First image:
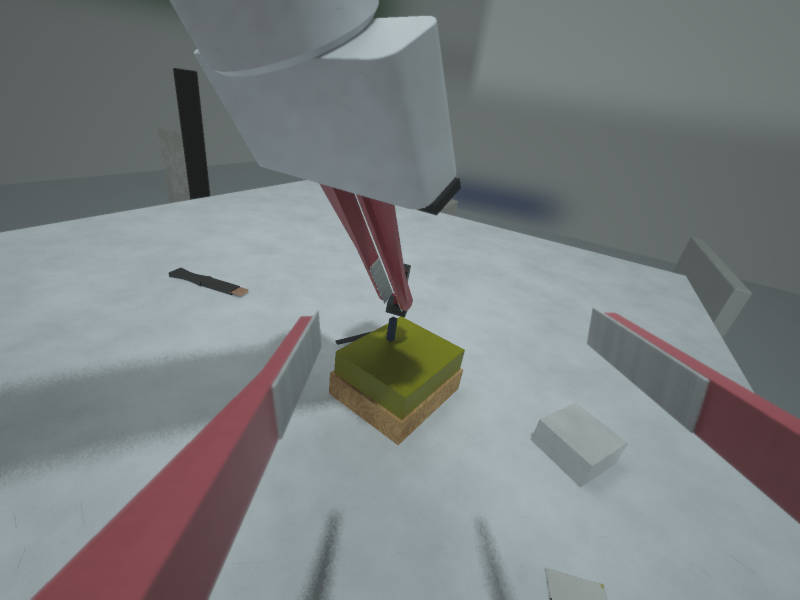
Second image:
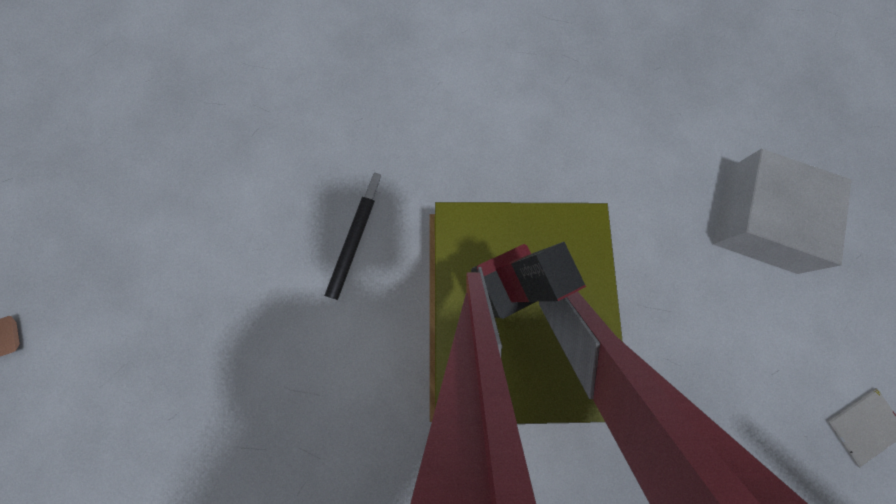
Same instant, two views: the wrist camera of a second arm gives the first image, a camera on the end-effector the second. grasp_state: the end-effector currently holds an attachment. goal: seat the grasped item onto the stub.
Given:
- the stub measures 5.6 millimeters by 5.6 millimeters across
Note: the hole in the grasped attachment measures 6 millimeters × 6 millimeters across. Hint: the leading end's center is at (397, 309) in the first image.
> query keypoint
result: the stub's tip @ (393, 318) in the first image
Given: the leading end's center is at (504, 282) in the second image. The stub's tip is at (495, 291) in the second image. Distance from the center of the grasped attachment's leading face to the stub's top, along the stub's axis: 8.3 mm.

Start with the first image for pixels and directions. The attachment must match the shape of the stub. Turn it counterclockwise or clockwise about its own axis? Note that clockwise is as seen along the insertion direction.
Clockwise
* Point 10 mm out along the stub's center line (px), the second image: (500, 286)
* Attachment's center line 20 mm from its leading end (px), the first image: (401, 288)
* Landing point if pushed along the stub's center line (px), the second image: (499, 286)
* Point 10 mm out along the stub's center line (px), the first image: (395, 307)

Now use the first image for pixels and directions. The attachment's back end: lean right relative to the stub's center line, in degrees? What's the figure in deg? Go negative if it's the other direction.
1.5
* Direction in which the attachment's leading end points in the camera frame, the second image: [-0.15, 0.12, 0.98]

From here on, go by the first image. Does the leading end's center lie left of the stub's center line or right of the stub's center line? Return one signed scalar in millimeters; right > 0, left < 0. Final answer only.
2

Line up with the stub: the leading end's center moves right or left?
Left
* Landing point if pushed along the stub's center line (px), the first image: (396, 318)
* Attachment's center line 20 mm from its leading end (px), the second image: (528, 277)

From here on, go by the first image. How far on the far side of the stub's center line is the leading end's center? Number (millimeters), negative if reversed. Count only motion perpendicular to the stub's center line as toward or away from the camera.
0

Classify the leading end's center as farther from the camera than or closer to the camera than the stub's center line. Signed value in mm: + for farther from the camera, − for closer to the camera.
0

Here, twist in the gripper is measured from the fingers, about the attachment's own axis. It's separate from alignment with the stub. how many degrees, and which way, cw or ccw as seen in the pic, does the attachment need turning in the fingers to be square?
24.7° cw

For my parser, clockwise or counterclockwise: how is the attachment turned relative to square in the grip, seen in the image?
counterclockwise

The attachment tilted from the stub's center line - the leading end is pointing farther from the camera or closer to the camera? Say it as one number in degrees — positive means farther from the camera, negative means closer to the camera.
8.2
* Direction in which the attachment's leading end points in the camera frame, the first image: [-0.15, 0.79, 0.59]

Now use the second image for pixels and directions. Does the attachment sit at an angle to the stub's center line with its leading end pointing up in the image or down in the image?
Up
